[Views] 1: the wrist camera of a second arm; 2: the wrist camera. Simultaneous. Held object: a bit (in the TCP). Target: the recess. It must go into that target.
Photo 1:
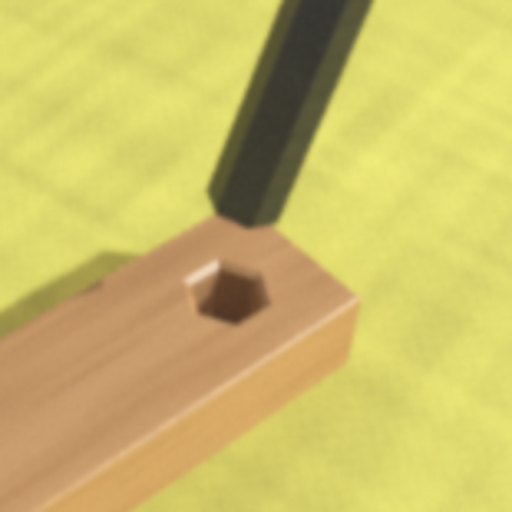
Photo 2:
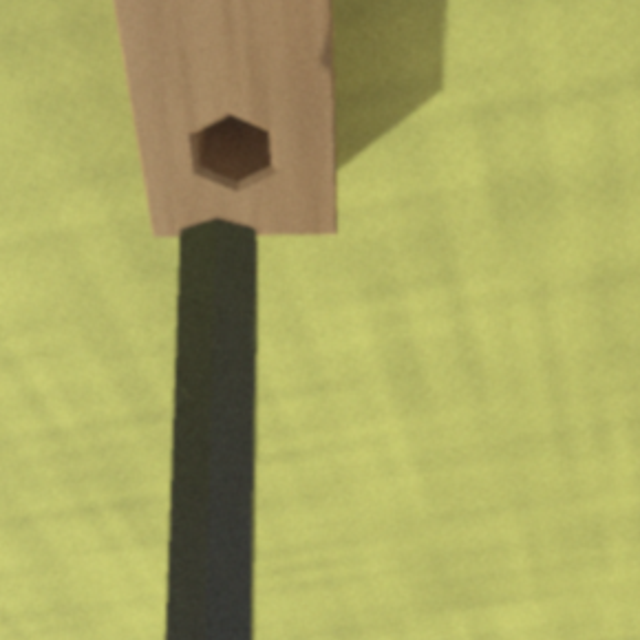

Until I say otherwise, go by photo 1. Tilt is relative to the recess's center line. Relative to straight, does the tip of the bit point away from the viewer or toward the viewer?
toward

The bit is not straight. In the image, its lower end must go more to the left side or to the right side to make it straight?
right
